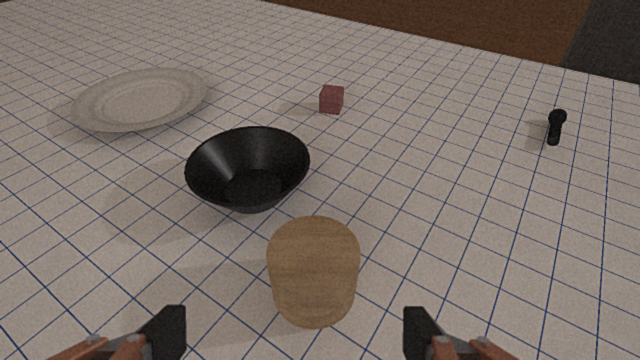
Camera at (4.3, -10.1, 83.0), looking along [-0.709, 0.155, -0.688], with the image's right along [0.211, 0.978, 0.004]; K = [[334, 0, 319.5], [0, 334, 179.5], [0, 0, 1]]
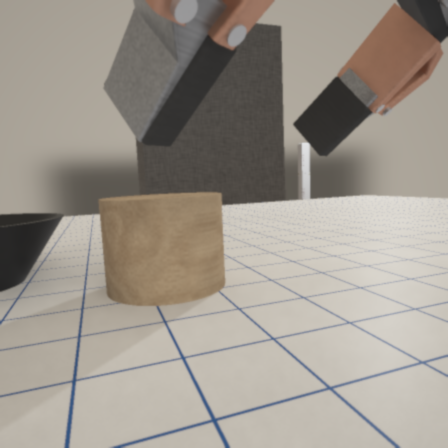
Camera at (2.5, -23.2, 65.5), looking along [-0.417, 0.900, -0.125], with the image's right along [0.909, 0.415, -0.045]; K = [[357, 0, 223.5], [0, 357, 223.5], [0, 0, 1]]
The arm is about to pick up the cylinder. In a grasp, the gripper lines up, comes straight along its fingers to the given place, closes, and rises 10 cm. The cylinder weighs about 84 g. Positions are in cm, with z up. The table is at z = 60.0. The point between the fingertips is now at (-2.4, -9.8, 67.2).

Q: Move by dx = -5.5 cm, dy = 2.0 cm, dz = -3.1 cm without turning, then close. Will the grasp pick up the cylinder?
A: Yes

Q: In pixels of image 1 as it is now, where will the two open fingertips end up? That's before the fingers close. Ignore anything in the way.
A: (237, 259) and (391, 260)
